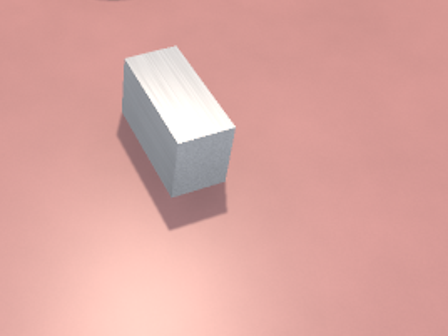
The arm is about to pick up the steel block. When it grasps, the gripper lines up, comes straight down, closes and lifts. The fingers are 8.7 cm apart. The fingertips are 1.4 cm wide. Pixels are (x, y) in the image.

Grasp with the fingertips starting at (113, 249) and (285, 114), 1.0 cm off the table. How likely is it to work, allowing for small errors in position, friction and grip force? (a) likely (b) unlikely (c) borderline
c
